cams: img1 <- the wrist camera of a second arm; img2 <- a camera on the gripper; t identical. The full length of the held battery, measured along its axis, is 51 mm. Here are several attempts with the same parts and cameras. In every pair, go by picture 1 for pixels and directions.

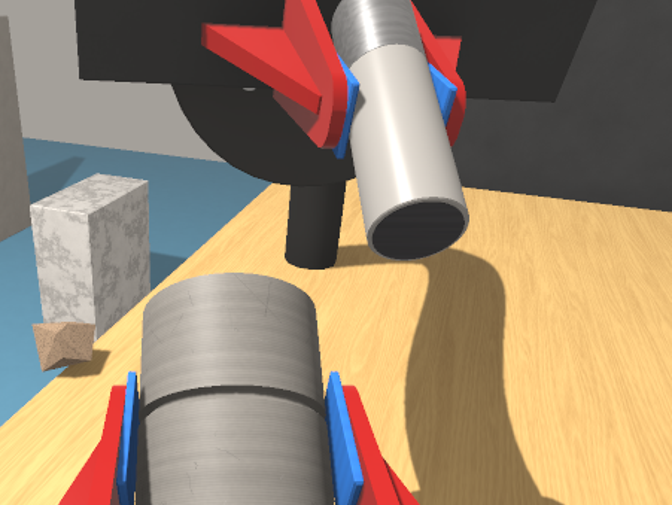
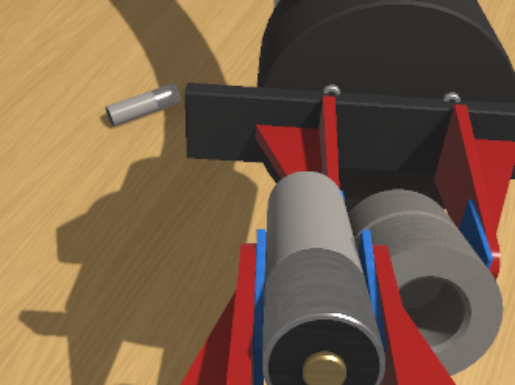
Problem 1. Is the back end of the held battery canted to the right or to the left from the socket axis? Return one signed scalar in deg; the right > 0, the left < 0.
-1
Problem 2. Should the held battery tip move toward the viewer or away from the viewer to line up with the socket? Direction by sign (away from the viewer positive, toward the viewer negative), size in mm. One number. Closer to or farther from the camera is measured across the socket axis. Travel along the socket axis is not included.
16.1
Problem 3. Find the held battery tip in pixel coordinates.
(417, 233)
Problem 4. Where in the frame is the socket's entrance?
(228, 319)

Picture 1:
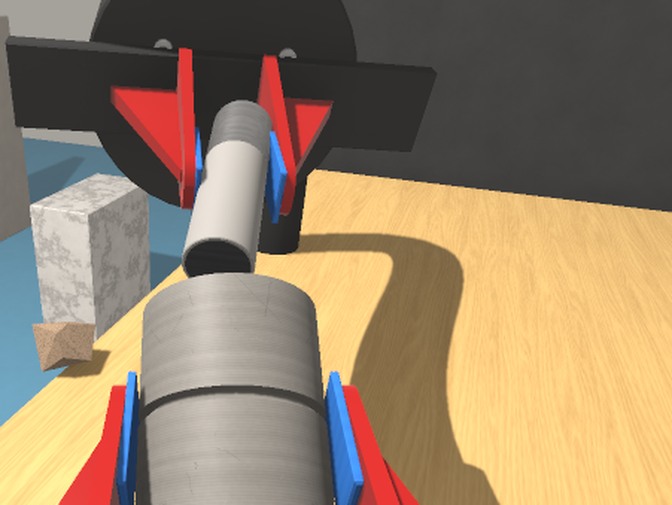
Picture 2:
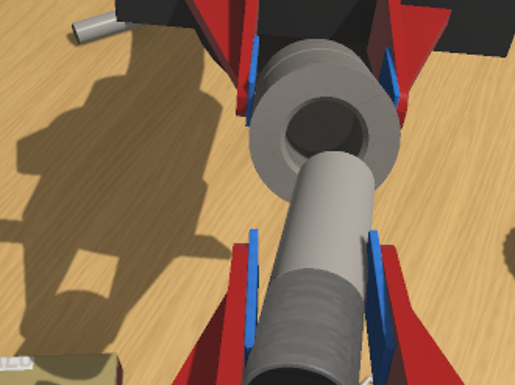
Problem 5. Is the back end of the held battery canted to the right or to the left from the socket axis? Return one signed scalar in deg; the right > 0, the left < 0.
8
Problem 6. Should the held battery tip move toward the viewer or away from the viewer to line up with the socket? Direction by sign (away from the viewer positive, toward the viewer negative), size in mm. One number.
-4.1
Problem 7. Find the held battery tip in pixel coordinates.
(217, 267)
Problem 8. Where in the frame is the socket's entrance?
(228, 319)

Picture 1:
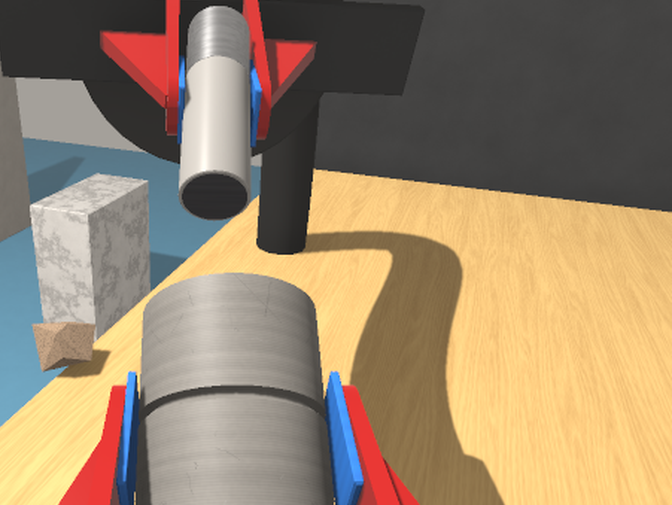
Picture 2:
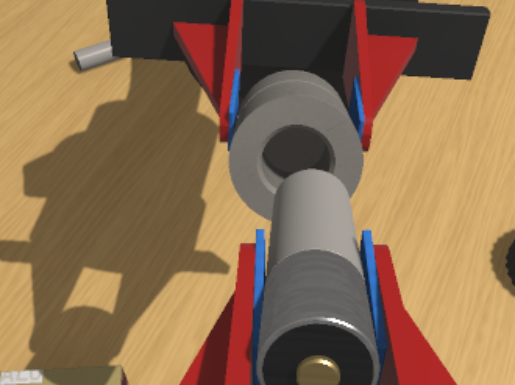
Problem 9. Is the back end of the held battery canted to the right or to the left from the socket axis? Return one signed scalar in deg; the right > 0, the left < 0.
2
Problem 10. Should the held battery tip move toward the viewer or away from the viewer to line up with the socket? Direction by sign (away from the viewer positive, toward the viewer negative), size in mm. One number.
0.2
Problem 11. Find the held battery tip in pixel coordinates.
(214, 198)
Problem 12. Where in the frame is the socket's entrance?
(228, 319)
